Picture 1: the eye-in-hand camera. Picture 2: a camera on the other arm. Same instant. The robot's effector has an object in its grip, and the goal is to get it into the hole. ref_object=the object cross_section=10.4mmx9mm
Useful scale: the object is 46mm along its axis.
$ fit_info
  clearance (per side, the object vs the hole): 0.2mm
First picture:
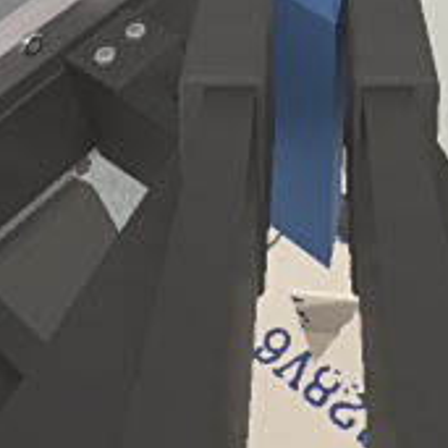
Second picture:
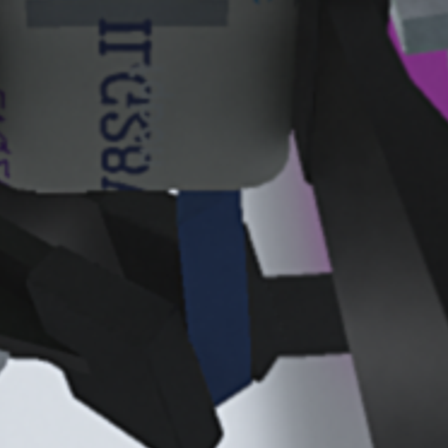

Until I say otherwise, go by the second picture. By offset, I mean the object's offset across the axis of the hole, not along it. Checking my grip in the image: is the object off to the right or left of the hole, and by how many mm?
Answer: Right, 2 mm
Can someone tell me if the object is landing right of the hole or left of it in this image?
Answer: It's landing right of it.
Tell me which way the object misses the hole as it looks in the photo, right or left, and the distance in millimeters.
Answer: Right, 2 millimeters
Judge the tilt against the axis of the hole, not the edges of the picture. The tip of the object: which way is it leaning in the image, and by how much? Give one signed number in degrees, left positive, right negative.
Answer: 4°
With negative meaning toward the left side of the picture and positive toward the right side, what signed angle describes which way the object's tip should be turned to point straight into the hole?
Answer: +4°
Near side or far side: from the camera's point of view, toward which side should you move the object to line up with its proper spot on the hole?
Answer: Far side
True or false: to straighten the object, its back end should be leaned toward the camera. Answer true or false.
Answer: true
